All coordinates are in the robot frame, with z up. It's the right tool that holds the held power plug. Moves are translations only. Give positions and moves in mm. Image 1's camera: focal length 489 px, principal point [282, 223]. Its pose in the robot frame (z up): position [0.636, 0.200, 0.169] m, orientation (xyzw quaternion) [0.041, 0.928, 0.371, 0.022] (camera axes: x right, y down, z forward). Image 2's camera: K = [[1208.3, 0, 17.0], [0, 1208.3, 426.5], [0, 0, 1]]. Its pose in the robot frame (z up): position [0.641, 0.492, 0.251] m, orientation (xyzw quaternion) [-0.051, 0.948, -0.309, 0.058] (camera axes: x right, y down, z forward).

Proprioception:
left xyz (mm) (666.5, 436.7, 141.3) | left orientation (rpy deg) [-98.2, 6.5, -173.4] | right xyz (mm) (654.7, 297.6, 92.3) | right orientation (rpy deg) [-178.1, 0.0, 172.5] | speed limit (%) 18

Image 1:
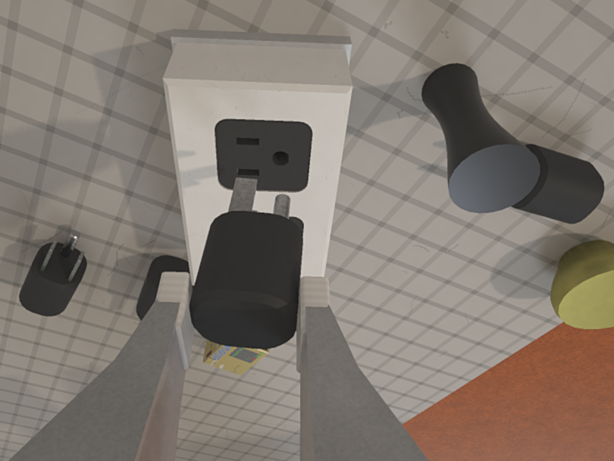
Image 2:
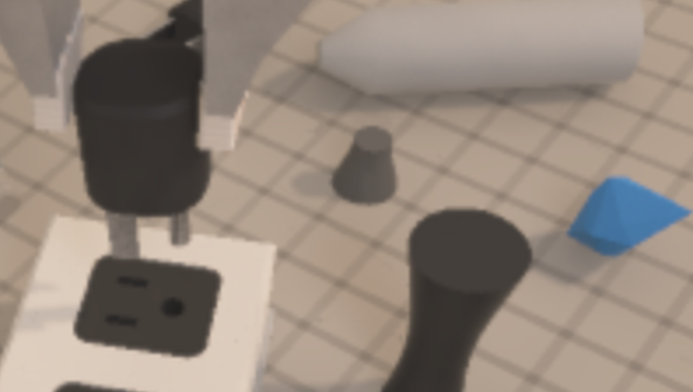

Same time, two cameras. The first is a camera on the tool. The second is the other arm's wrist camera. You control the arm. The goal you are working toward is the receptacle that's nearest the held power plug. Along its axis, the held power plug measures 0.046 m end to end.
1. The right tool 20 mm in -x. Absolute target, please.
(634.7, 297.6, 92.3)
